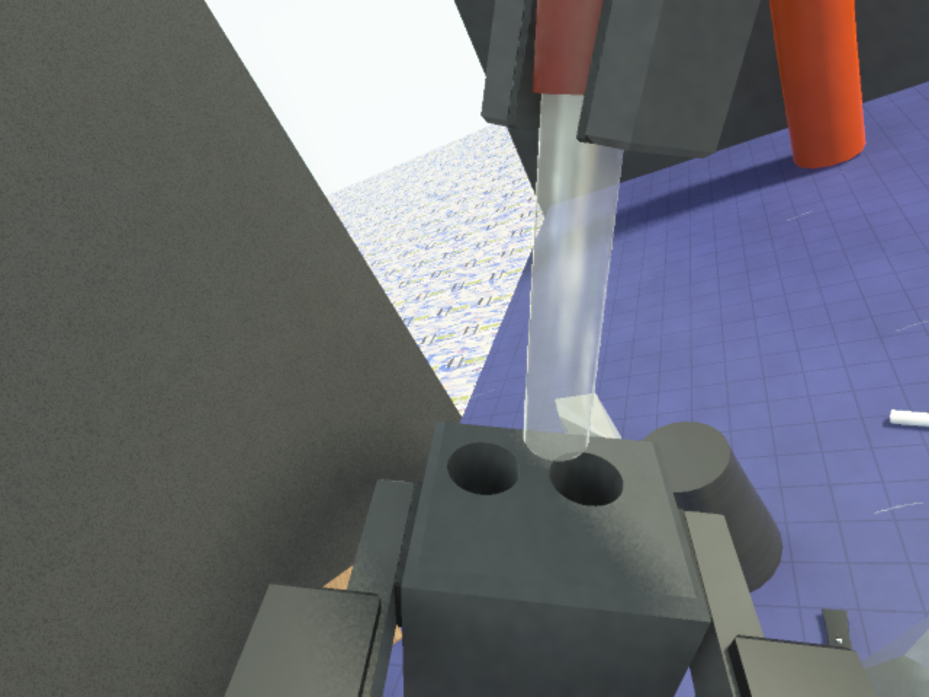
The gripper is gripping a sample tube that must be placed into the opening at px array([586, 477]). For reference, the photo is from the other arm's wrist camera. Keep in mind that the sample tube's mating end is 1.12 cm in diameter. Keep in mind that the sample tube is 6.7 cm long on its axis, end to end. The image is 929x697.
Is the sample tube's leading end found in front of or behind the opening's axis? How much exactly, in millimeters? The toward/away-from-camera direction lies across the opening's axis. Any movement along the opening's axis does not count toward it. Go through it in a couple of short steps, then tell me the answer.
Tip at x=555, y=442, opening at x=586, y=477
Gap along the axis ≈ 10.5 mm
Pushed straight in, it lands at x=547, y=485
Its miss has a component of 16.9 px toward the viewer
Scale that way ≈ 3.84 px/mm
Offset = 16.9 / 3.84 = 4.4 mm
So: In front, 4.4 mm

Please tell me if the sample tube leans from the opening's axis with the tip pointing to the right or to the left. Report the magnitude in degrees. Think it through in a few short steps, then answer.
Tip at x=555, y=442
50 mm back along its center line: x=581, y=137
If it were straight, that would be at x=608, y=144
The difference has a component of 30.1 px to the left
At about 7.85 px/mm, that's 30.1 / 7.85 = 3.8 mm
Its rear end leans asin(3.8 / 50) = 4° that way, so its tip points to the right
So: Right, 4 degrees

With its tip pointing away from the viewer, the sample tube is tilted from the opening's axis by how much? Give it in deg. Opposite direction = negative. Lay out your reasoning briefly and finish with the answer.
If it were straight, the sample tube would be seen about 49° from end-on
It's seen about 54° from end-on
Its rear end leans 54 - 49 = 5° away from the viewer, so its tip points toward the viewer
So: -5
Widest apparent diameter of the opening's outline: 76 px
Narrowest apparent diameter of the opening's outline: 51 px
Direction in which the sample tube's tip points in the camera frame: [0.00, 0.89, 0.46]
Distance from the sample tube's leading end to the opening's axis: 7.9 mm
